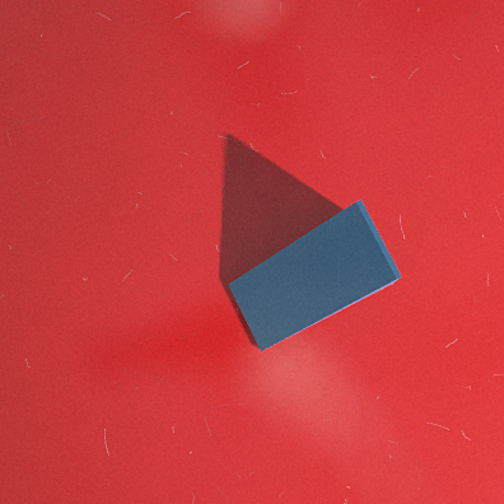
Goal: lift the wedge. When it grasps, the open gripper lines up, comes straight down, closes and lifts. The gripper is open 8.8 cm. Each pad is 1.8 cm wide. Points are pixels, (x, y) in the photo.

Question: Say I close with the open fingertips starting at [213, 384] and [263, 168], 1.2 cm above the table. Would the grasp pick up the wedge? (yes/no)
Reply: no
